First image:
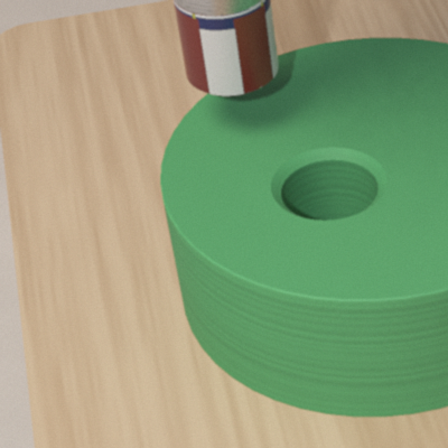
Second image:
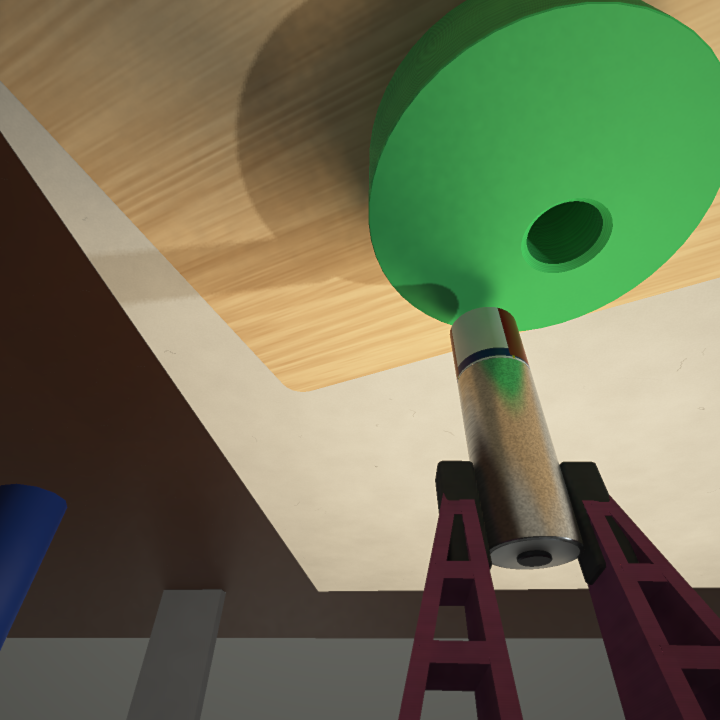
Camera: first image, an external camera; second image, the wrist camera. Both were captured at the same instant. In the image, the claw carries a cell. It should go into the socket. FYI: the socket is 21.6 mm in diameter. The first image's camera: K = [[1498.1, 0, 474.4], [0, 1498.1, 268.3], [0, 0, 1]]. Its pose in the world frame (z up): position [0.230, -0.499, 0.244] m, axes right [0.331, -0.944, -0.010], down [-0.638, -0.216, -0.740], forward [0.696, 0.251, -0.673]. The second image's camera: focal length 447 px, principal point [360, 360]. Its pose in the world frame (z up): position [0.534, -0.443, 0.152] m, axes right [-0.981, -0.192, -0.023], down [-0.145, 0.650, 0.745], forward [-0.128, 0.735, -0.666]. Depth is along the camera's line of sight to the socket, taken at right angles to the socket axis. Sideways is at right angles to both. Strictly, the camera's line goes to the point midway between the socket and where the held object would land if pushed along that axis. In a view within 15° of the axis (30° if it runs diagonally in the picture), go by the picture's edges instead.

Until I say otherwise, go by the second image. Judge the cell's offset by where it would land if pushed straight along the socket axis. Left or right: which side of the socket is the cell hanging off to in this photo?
left
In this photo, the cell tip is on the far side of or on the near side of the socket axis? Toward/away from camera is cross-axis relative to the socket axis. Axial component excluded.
Far side
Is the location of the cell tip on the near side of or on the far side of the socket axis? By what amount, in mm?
Far side, 12.7 mm
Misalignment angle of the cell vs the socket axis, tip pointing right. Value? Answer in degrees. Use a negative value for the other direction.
0
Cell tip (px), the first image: [232, 70]
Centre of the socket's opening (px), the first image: [328, 182]
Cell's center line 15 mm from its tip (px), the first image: [224, 13]
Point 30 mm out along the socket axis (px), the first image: [318, 70]
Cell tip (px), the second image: [482, 330]
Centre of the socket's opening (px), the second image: [565, 238]
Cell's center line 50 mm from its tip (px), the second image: [514, 471]
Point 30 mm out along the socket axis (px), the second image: [599, 305]
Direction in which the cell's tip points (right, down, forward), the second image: [0.02, -0.75, 0.67]
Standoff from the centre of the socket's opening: 13.0 mm
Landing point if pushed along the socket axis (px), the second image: [476, 303]
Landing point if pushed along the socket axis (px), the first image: [239, 116]
